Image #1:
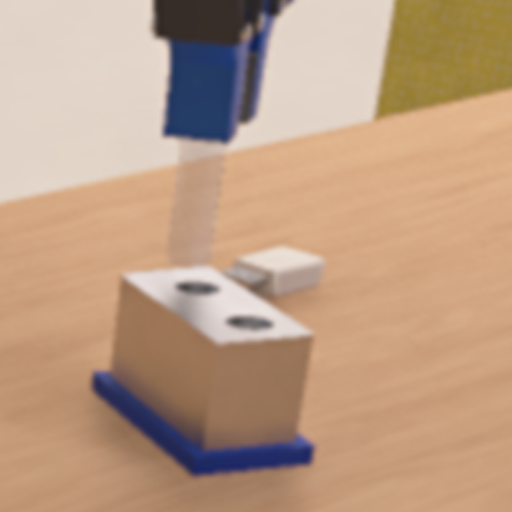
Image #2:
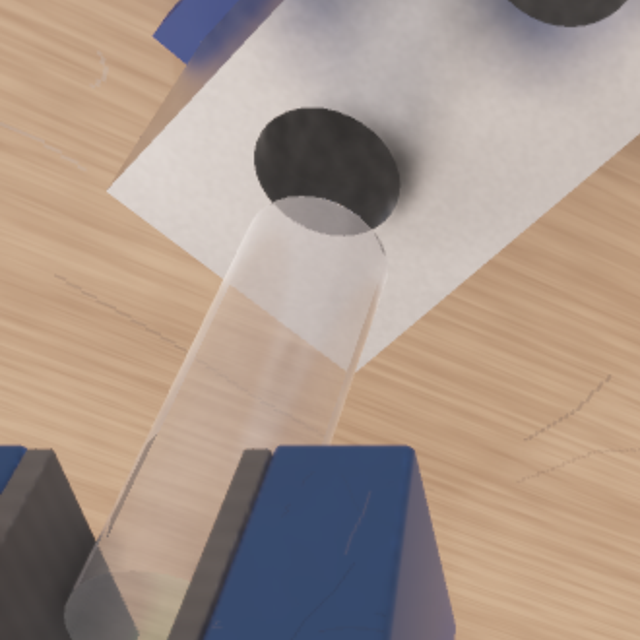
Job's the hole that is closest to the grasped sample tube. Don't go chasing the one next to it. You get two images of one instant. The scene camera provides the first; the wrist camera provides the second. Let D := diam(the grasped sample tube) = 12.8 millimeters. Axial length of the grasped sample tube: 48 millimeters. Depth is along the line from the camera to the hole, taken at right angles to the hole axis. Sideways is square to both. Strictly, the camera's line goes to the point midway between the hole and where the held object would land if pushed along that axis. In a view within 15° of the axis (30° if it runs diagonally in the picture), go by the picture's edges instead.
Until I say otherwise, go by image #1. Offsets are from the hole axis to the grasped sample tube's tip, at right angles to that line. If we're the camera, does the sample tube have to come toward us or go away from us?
toward us
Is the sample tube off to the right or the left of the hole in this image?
The left
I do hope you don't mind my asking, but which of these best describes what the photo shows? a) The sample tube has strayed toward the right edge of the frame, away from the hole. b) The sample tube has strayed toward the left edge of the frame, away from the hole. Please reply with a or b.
b
